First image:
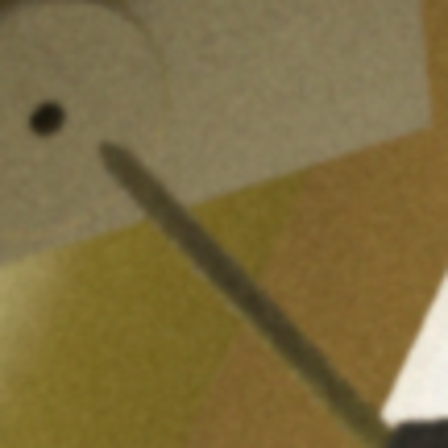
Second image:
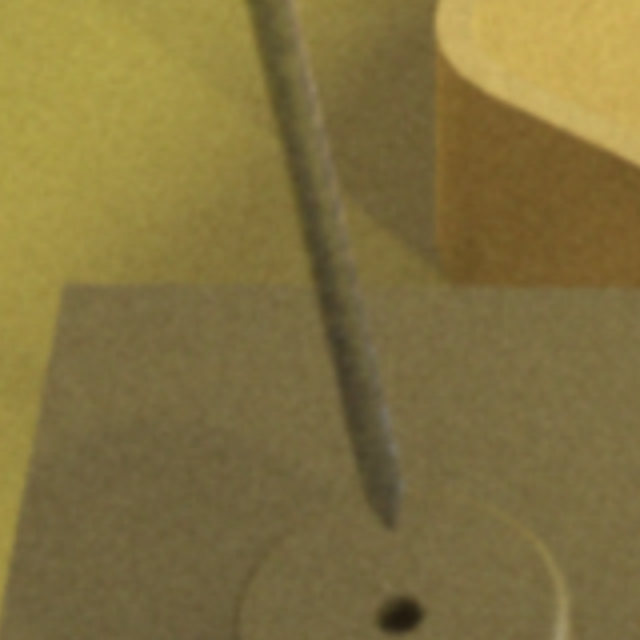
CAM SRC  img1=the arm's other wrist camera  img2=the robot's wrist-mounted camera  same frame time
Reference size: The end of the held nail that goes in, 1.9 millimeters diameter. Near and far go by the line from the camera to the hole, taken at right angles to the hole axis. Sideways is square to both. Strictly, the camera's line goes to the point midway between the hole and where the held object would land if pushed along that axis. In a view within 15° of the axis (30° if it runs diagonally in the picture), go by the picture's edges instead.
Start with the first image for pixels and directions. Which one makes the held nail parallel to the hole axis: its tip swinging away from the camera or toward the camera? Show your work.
If it were straight, the held nail would be seen about 35° from end-on
It's seen about 33° from end-on
Its back end leans 35 - 33 = 2° toward the camera, so its tip points away from the camera
Answer: toward
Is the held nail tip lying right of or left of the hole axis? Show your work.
Tip at (100, 142), hole at (47, 119)
Gap along the axis ≈ 4.3 mm
Pushed straight in, it lands at (73, 109)
Its miss has a component of 26.4 px right
Scale that way ≈ 17.56 px/mm
Offset = 26.4 / 17.56 = 1.5 mm
Answer: right
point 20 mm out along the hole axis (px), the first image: (180, 284)
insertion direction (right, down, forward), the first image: [-0.45, -0.29, 0.85]
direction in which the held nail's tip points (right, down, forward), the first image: [-0.45, -0.24, 0.86]
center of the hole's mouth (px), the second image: (399, 615)
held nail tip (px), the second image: (392, 529)
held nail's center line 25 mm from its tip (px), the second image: (301, 136)
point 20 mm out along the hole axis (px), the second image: (354, 326)
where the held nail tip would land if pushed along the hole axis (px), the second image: (400, 587)
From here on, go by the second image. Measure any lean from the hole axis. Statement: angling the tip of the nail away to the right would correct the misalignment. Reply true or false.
false
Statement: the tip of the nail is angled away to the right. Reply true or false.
true
